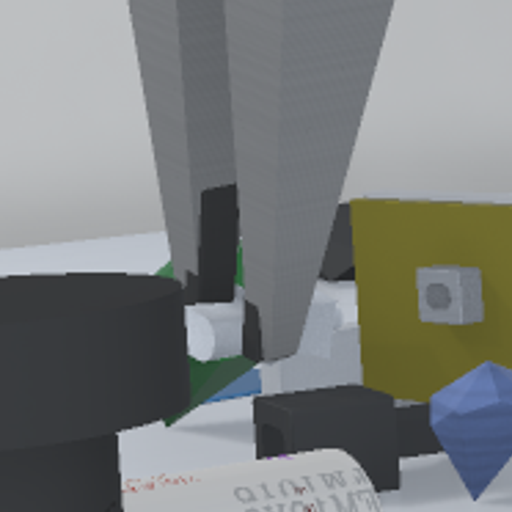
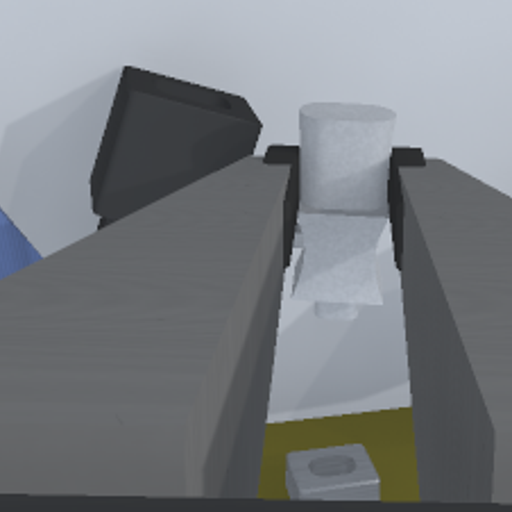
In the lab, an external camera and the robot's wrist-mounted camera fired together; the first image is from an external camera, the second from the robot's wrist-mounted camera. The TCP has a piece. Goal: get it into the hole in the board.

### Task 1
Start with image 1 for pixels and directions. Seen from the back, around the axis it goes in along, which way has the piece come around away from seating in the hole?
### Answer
Clockwise

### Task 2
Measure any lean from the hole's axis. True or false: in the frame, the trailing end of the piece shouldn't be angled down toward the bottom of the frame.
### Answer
False
